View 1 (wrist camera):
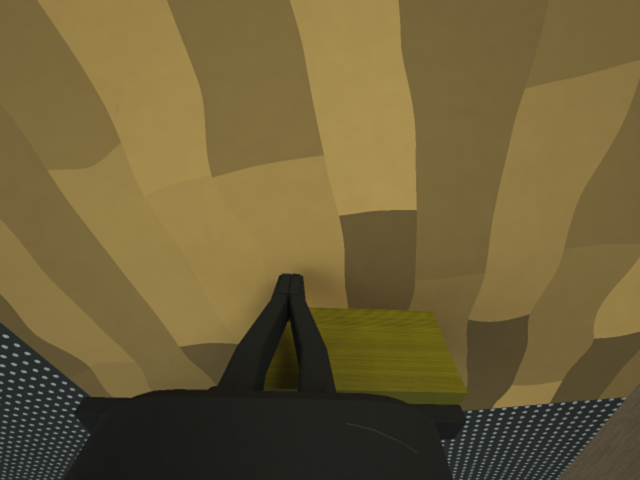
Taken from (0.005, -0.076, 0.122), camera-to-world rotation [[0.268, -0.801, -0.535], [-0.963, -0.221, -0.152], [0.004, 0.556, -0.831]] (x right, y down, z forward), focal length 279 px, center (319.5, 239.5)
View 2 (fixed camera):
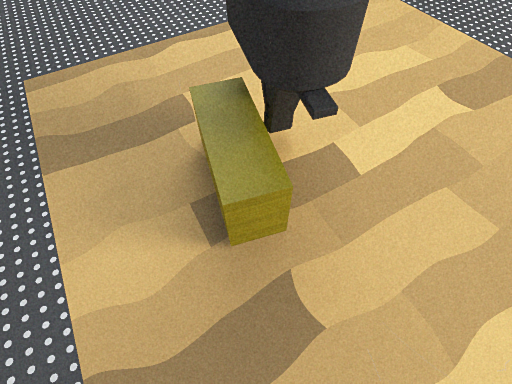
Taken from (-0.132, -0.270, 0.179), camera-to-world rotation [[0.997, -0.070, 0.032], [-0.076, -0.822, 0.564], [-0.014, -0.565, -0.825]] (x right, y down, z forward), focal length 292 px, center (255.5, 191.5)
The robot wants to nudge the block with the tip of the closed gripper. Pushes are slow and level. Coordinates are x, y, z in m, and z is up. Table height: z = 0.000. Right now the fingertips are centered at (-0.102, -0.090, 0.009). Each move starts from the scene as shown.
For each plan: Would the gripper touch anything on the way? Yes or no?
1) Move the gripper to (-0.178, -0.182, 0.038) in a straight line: Yes
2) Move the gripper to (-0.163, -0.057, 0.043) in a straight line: Yes
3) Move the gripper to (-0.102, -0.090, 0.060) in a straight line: No
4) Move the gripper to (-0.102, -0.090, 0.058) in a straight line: No
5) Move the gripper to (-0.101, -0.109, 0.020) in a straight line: No
